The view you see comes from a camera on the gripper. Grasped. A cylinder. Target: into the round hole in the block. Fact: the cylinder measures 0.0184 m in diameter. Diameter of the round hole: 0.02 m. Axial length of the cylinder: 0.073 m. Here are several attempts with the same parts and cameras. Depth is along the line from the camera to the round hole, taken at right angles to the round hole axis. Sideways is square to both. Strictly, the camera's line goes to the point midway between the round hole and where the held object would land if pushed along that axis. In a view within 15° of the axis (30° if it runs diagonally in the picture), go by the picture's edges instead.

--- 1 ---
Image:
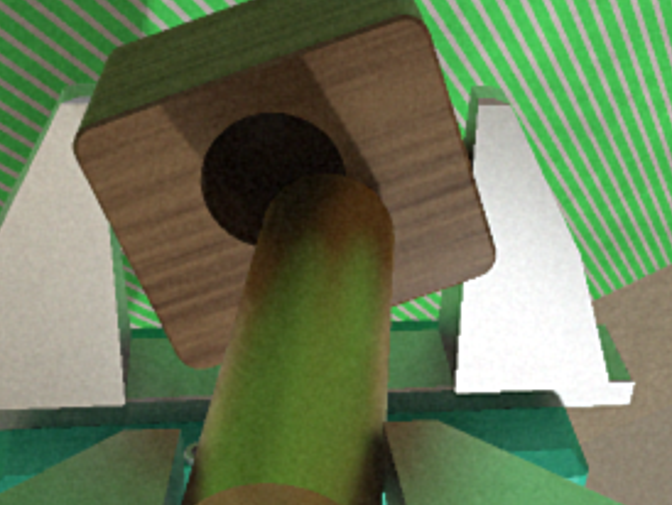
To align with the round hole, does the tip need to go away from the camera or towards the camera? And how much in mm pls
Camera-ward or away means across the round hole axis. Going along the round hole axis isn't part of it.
7 mm towards
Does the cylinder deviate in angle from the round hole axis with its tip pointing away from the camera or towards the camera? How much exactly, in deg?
0°
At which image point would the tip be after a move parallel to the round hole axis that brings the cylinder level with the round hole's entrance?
(329, 227)
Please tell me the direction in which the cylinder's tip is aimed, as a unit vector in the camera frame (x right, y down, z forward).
[0.00, -0.52, 0.85]

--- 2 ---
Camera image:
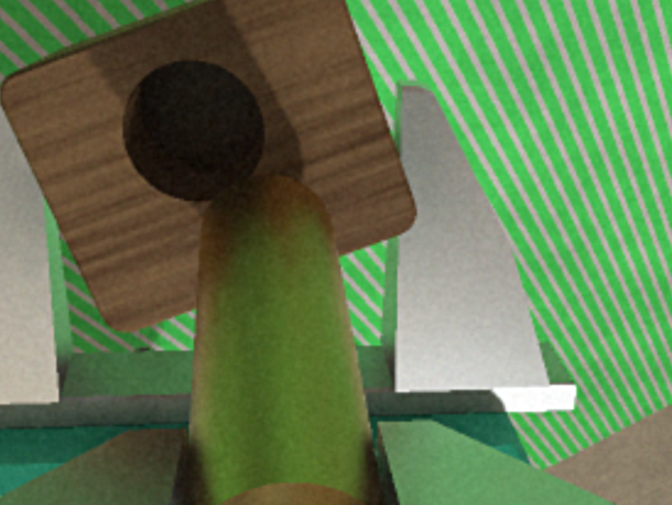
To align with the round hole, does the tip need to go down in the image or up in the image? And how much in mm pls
13 mm up
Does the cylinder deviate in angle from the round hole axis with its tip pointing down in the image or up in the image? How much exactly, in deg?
11° up
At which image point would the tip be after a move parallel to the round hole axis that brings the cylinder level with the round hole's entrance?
(267, 217)
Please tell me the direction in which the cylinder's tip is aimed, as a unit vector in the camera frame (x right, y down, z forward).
[-0.14, -0.52, 0.84]

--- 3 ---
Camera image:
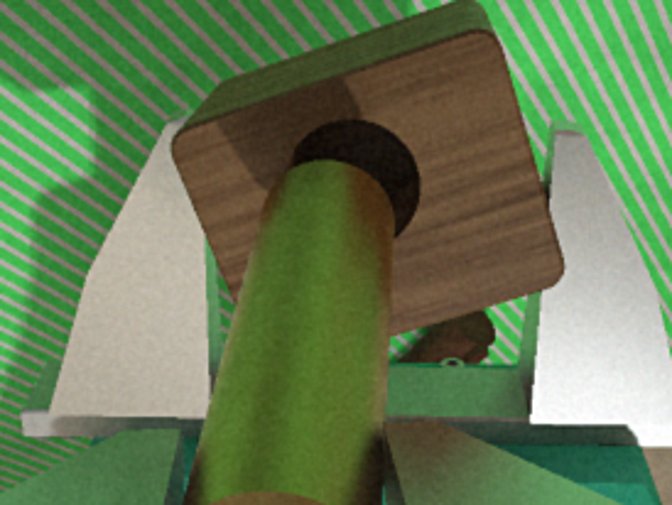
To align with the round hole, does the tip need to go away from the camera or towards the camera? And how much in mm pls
2 mm towards
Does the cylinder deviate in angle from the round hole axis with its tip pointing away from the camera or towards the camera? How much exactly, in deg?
9° towards
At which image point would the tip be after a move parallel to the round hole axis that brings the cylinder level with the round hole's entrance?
(333, 198)
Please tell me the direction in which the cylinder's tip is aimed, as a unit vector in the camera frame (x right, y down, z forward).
[0.00, -0.55, 0.83]

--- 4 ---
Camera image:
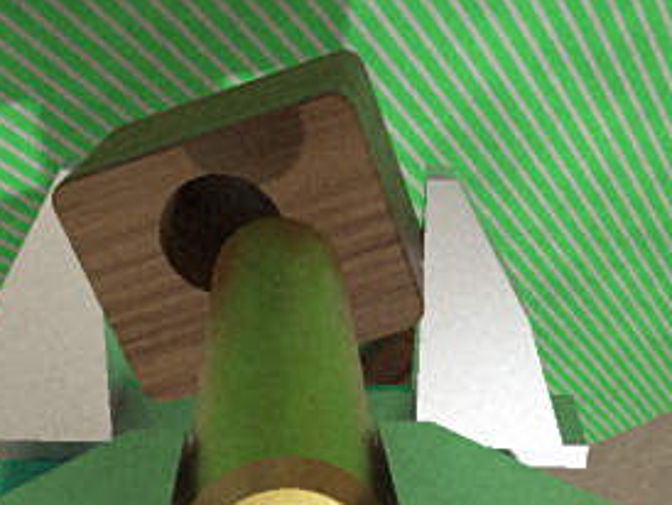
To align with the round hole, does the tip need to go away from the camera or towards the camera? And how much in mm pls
4 mm away
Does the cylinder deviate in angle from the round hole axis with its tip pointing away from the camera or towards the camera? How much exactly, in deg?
3° away
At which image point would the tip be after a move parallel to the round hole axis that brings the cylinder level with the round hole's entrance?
(290, 235)
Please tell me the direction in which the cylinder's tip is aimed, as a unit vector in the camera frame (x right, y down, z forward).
[-0.12, -0.41, 0.90]
